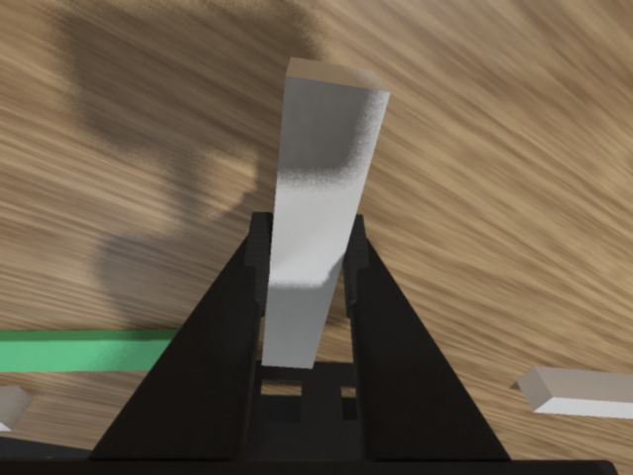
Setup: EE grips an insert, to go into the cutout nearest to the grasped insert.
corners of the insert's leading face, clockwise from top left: (267, 322), (312, 326), (312, 368), (261, 365)
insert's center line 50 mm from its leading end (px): (302, 266)
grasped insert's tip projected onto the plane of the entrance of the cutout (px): (283, 410)
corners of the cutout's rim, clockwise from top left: (262, 379), (301, 380), (300, 422), (257, 421)
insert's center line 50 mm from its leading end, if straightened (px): (294, 263)
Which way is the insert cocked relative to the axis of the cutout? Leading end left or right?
left
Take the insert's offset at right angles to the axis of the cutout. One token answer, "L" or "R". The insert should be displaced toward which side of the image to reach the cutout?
L
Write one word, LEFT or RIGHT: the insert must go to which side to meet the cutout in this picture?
LEFT
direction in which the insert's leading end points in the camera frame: [-0.15, 0.77, 0.62]
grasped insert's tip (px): (288, 344)
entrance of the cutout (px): (280, 400)
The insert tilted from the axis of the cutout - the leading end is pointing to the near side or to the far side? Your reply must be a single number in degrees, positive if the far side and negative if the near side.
1
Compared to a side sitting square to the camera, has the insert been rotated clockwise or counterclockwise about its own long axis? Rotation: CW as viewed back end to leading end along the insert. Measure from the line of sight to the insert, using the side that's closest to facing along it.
counterclockwise
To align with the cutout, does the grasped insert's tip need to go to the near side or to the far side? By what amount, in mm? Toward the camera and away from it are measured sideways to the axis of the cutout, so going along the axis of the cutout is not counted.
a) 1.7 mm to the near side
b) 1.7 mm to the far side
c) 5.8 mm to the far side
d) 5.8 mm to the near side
c
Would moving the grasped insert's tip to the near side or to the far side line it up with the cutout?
far side
